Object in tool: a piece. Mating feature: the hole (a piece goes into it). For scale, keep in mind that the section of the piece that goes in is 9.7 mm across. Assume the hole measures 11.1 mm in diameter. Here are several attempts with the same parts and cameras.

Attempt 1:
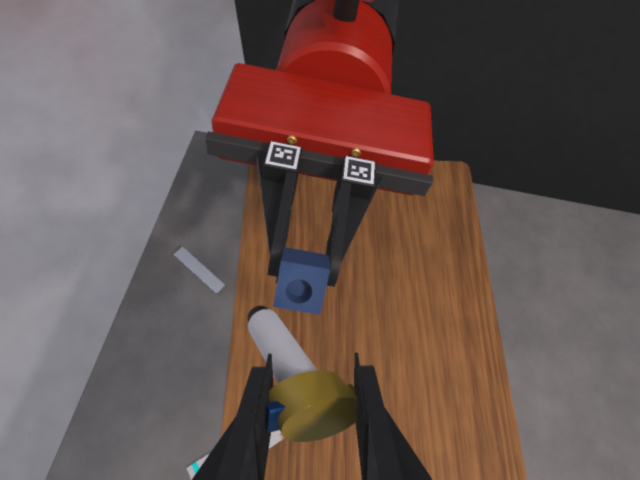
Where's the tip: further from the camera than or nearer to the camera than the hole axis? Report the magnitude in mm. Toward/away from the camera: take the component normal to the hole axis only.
12.8 mm further

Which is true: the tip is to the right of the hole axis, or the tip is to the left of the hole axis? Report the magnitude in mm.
14.4 mm left

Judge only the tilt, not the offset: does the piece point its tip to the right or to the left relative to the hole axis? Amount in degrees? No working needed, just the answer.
25° left

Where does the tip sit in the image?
(258, 315)

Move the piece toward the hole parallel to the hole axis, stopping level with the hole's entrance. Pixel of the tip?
(259, 311)

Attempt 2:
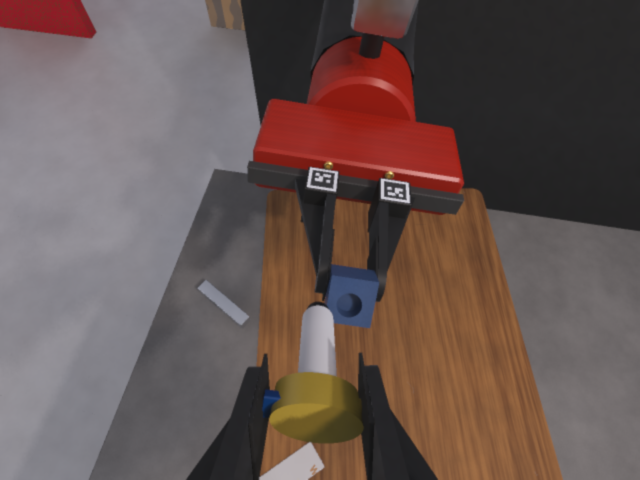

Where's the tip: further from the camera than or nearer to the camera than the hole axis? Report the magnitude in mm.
0.9 mm further

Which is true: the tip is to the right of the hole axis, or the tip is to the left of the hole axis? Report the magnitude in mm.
13.5 mm left

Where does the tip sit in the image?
(317, 311)

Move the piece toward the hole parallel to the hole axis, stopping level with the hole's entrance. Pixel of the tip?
(317, 309)

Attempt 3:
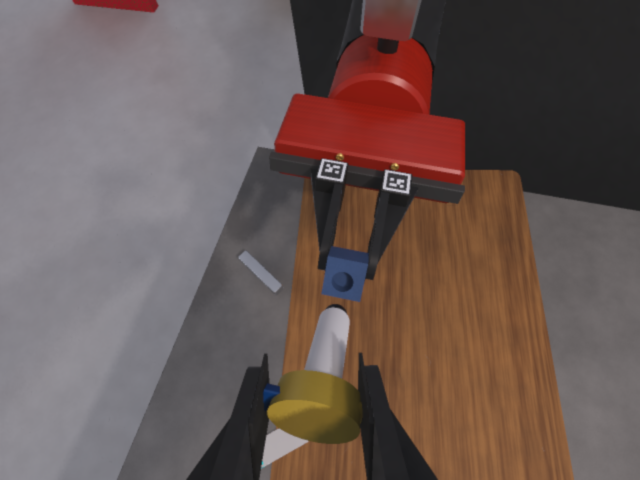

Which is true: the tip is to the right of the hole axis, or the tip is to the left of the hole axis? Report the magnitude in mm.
0.0 mm

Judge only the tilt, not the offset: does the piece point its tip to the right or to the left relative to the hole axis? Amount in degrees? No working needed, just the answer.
0°

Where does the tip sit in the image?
(335, 313)

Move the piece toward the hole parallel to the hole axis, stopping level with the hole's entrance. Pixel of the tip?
(342, 281)

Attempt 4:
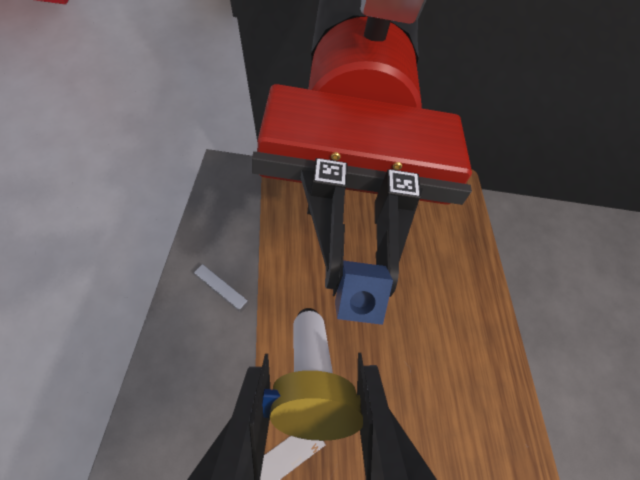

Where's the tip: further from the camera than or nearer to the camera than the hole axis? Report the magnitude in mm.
2.8 mm further

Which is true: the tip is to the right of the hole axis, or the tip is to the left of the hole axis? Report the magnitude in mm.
23.9 mm left

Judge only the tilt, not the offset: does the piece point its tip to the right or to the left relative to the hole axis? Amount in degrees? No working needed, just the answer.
3° left

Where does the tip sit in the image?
(308, 317)

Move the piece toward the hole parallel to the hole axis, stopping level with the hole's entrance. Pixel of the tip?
(308, 316)

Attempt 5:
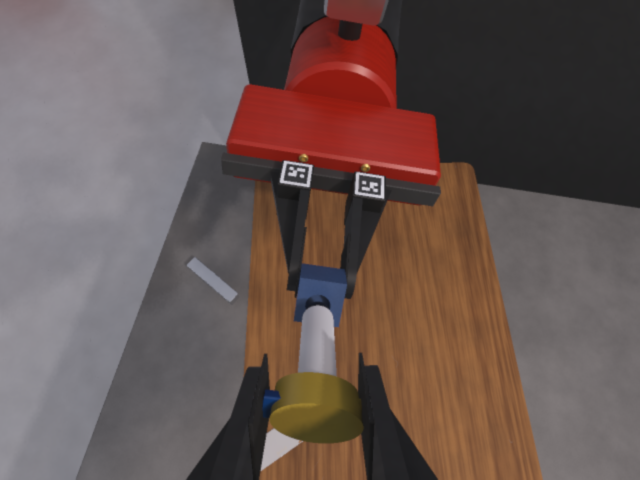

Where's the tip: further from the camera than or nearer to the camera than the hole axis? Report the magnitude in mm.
0.0 mm

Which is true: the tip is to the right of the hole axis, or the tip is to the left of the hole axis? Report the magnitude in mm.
0.0 mm

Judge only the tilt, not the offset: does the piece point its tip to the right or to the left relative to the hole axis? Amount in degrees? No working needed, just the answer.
0°

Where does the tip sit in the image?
(317, 311)

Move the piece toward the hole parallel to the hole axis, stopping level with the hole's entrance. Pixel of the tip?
(317, 306)
